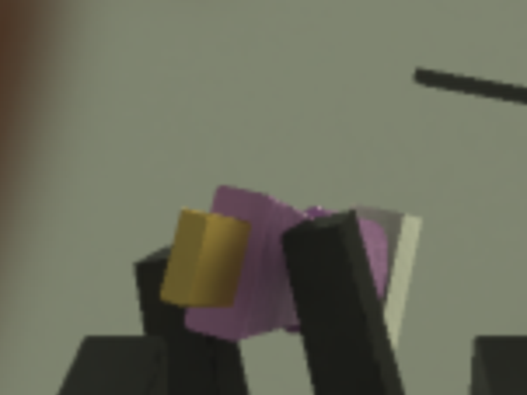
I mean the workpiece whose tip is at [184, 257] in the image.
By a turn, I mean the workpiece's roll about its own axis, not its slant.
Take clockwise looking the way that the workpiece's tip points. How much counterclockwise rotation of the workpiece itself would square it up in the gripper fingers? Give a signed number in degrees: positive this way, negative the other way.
-23
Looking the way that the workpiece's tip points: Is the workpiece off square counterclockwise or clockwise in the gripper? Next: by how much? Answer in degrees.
counterclockwise, 23°
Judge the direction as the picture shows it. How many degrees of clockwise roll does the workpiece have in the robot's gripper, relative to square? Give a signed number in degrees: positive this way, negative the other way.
23
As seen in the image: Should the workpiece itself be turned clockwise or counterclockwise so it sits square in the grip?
counterclockwise
